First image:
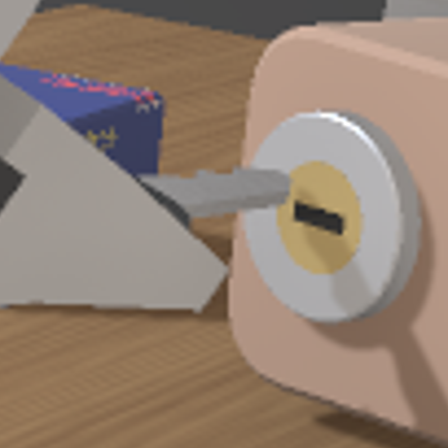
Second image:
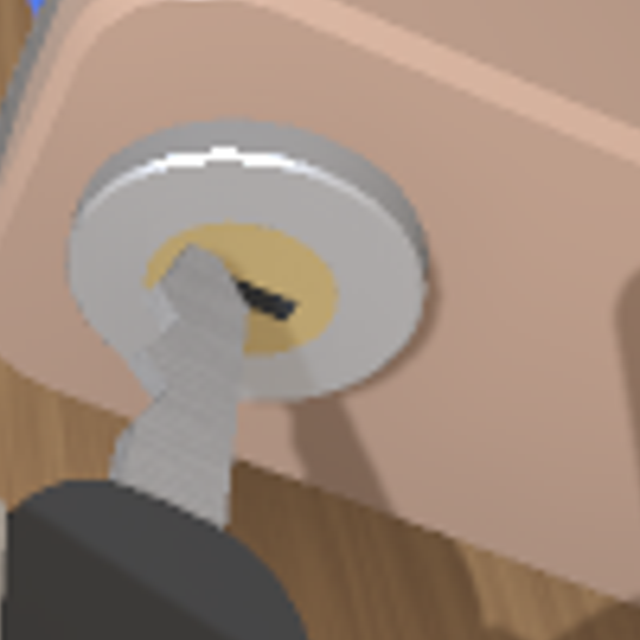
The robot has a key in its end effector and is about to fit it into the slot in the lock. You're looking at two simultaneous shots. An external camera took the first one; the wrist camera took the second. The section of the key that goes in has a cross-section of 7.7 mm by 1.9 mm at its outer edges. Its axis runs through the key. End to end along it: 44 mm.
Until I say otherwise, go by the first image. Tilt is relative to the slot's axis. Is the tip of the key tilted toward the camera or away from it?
away

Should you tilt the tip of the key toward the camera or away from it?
toward

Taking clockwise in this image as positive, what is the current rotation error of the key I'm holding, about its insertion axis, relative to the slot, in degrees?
+13°

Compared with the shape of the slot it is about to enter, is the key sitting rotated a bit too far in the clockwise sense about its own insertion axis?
Yes

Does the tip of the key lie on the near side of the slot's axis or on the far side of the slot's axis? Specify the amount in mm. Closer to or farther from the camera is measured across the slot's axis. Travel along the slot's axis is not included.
far side, 3 mm

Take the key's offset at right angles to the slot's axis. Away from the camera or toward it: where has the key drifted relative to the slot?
Away from it

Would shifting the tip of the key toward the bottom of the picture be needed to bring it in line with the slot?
yes
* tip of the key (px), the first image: (282, 180)
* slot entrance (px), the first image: (319, 218)
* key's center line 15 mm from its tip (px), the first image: (189, 194)
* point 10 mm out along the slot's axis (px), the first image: (254, 226)
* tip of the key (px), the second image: (197, 257)
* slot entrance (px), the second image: (240, 292)
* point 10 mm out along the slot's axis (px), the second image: (220, 401)
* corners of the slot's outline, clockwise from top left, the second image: (193, 261), (300, 302), (285, 322), (180, 281)
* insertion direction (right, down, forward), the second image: [0.20, -0.82, 0.54]
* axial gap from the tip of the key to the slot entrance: 2 mm
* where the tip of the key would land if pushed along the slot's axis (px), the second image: (202, 236)
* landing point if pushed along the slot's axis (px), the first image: (294, 179)
